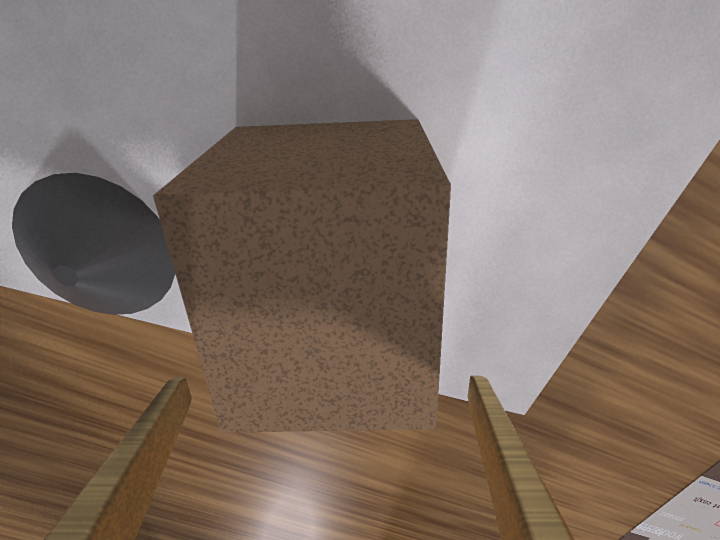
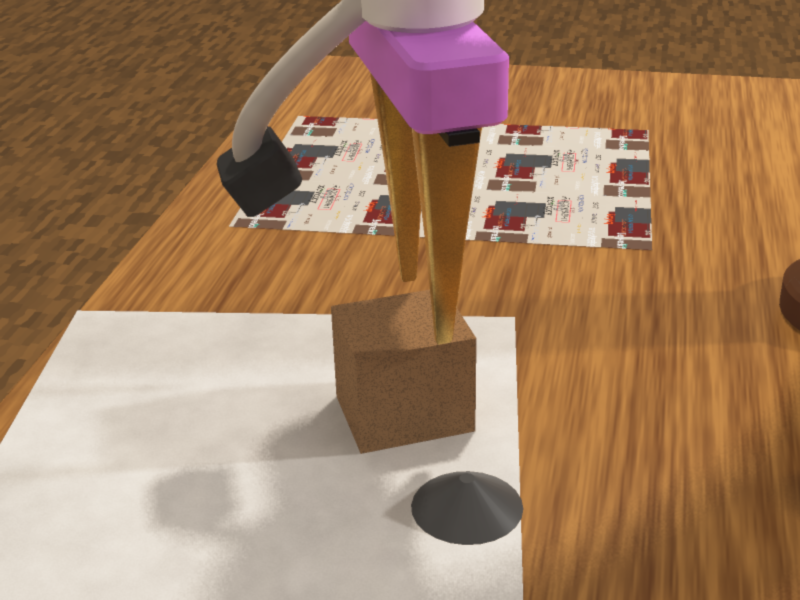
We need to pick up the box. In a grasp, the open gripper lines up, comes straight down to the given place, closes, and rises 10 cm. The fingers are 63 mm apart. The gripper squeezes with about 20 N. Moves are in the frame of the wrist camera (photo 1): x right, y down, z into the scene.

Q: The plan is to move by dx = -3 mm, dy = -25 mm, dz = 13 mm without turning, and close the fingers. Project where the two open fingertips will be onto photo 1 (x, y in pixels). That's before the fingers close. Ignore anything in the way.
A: (197, 277) and (445, 274)

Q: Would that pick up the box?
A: Yes
